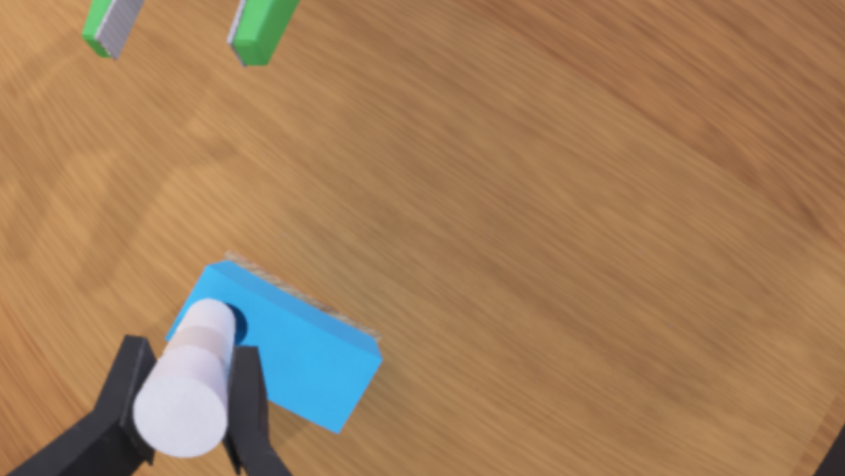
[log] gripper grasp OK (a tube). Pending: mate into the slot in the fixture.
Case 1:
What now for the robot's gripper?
Tilt the tube's tail end 8.9° to the left and 2.1° toward the top of the picture, pivoting on its leading end. Move the tube 2.5 mm to the right and 2.6 mm toward the bottom of the picture. Then slide it straight in.
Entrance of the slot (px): (223, 325)
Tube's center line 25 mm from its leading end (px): (204, 339)
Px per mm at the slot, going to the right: 3.0
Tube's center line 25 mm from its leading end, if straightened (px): (190, 335)
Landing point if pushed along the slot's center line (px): (216, 318)
